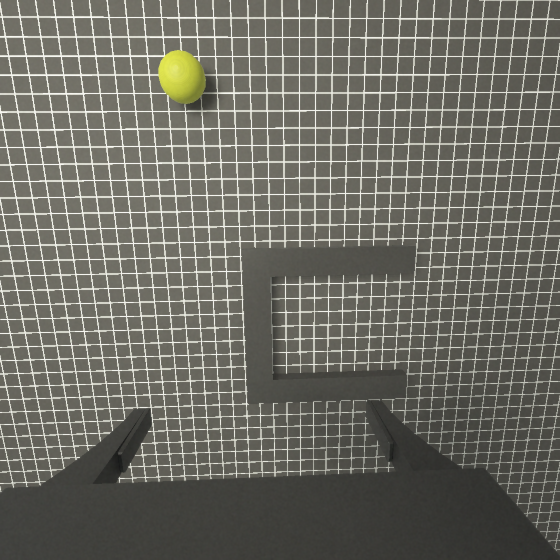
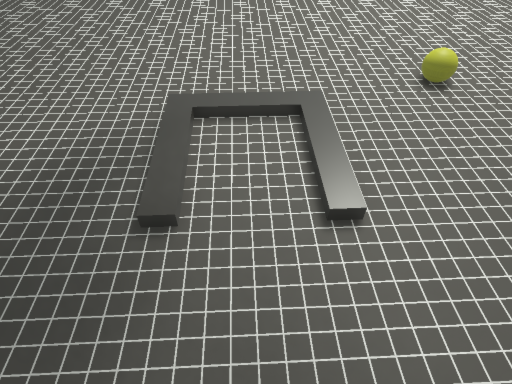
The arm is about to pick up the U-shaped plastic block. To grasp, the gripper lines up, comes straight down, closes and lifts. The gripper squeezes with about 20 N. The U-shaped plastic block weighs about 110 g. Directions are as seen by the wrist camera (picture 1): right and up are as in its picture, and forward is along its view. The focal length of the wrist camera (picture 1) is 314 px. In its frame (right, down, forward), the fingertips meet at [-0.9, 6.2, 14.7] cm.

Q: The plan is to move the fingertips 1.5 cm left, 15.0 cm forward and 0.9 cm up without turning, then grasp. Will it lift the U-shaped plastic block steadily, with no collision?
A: Yes.

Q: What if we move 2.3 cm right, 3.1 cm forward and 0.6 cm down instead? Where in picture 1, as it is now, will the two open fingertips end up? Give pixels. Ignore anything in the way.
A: [215, 402] and [391, 396]

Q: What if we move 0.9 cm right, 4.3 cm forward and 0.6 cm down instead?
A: [196, 393] and [361, 388]

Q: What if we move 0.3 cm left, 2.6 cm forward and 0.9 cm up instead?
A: [164, 378] and [346, 372]

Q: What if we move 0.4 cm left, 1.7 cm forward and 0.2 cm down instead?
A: [158, 405] and [350, 398]

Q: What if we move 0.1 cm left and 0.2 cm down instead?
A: [149, 419] and [363, 411]

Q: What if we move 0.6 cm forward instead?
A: [156, 410] and [362, 403]
